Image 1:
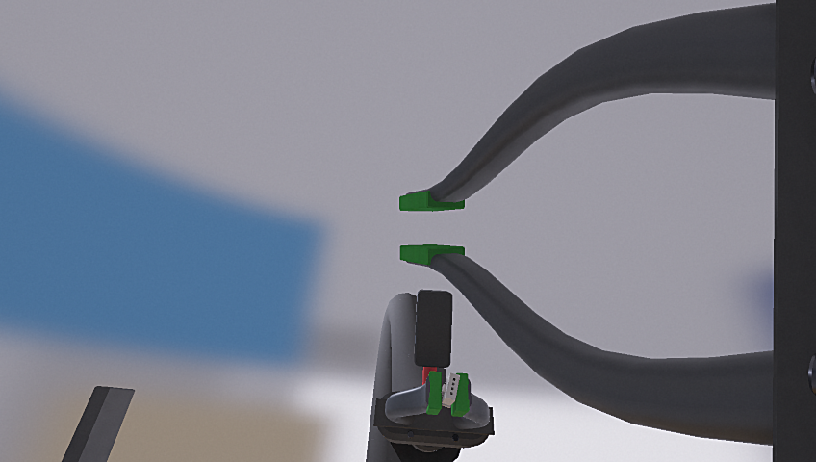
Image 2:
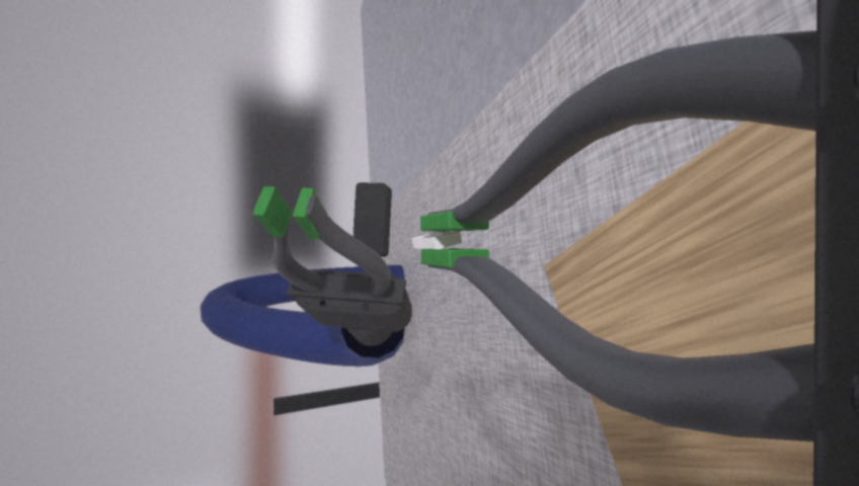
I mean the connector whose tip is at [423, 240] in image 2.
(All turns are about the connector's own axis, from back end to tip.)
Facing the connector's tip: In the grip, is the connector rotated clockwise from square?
yes
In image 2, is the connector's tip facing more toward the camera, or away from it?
away
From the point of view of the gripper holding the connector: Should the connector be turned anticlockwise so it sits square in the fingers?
no
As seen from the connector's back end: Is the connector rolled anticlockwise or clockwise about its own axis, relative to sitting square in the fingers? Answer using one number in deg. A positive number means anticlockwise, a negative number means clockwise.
12.6
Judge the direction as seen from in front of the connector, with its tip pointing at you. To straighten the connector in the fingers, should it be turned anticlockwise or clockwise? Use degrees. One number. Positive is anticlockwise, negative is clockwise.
12.6
